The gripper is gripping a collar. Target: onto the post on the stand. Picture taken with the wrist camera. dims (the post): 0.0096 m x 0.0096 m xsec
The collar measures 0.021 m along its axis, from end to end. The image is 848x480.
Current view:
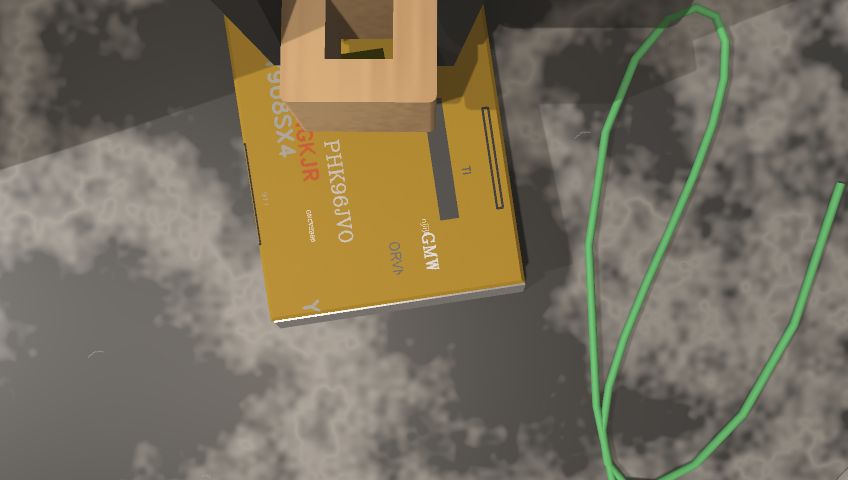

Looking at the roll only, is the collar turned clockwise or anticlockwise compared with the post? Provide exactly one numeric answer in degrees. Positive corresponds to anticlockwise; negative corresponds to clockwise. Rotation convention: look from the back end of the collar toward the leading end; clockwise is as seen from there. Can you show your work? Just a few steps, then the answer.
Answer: Across its leading end, its midline runs from (303, 66) to (436, 67)
Matched to the post, that would run from (303, 76) to (435, 57)
So it's rolled about 9° clockwise
Final answer: -9
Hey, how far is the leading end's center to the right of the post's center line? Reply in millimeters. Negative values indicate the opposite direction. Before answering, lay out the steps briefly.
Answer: Leading end at (369, 67), post at (364, 72)
Gap along the axis ≈ 2.6 mm
Pushed straight on, it lands at (370, 70)
Its miss has a component of 6.1 px to the right
Scale that way ≈ 4.6 px/mm
Offset = 6.1 / 4.6 = 1.3 mm
Final answer: 1.3
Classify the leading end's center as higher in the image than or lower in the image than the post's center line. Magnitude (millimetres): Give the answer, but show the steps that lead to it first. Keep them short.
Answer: Leading end at (369, 67), post at (364, 72)
Gap along the axis ≈ 2.6 mm
Pushed straight on, it lands at (370, 70)
Its miss has a component of 2.9 px toward the top of the picture
Scale that way ≈ 4.6 px/mm
Offset = 2.9 / 4.6 = 0.6 mm
Final answer: 0.6 mm higher
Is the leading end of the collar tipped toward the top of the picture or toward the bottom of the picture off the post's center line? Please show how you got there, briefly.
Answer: Leading end at (369, 67)
20 mm back along its center line: (359, 27)
If it were straight, that would be at (361, 38)
The difference has a component of 10.8 px toward the top of the picture
At about 5.47 px/mm, that's 10.8 / 5.47 = 2.0 mm
Its back end leans asin(2.0 / 20) = 6° that way, so its leading end points toward the bottom of the picture
Final answer: down
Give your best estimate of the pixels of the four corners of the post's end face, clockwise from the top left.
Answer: (339, 54), (382, 47), (389, 91), (345, 98)
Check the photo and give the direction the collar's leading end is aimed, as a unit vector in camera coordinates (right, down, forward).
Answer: [0.00, 0.09, 1.00]
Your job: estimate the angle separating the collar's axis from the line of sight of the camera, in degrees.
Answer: 21
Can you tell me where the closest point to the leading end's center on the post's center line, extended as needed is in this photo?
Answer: (363, 69)
